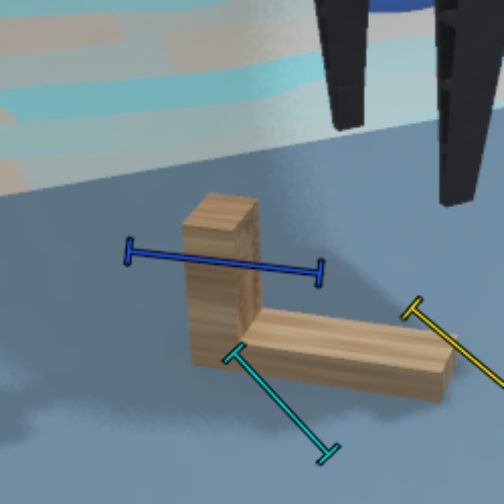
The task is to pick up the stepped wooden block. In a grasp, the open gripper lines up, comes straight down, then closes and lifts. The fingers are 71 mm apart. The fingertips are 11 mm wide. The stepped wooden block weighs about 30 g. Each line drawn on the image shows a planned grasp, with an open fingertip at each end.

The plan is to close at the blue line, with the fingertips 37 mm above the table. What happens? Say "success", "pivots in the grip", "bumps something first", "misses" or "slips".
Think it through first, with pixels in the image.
Open fingertips: [128, 251] and [319, 273]
Way in: clear.
The fingers overlap it by 20 mm from their tips.
Width at the pads: 18 mm
Once gripped, the pads press on it head-on.
Weight: about 30 g
Center of mass: [281, 315], 21 mm horizontally from the middle of where it's gripped
The pads can hold that.
Answer: success
